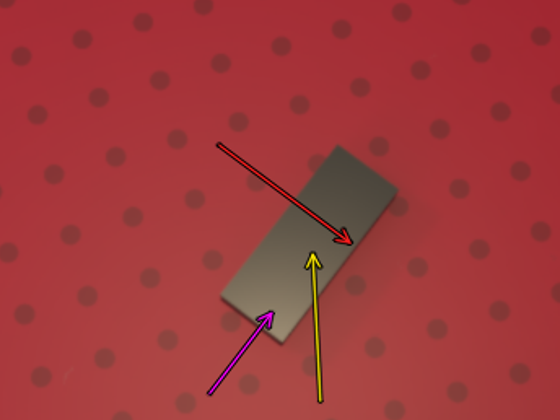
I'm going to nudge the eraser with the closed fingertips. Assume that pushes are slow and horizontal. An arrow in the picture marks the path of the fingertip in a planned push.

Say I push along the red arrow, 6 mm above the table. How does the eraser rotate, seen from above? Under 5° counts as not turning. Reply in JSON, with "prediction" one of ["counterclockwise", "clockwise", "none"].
{"prediction": "clockwise"}
